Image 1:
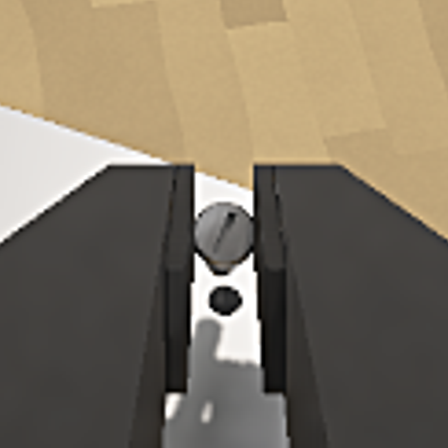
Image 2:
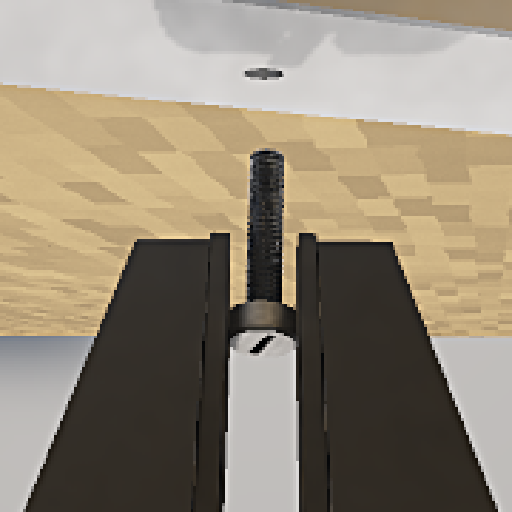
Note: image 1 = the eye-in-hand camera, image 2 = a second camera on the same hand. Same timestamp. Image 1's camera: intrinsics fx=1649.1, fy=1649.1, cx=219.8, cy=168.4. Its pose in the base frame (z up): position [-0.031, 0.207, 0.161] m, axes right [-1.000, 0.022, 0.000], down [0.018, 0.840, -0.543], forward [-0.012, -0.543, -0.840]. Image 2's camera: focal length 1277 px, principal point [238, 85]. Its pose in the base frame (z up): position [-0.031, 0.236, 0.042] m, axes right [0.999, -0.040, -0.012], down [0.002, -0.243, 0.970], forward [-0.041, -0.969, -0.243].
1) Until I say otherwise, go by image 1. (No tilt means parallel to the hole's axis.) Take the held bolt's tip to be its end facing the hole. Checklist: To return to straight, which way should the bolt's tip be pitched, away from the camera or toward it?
The tip should be pitched 21° toward the camera.

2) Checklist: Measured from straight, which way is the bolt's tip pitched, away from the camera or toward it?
The tip is pitched 21° away from the camera.

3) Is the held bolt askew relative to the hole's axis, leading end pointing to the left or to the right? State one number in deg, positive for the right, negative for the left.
-1
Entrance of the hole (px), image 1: [224, 300]
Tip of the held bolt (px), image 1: [221, 262]
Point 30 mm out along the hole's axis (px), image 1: [225, 133]
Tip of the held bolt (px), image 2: [267, 156]
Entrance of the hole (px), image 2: [263, 73]
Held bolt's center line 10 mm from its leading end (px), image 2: [264, 261]
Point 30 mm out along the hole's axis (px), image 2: [260, 430]
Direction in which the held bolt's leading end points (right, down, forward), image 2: [0.04, -0.82, 0.58]
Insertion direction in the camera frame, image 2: [0.01, -0.97, 0.24]
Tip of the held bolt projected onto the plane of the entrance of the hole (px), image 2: [268, 74]
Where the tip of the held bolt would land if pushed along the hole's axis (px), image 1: [221, 298]
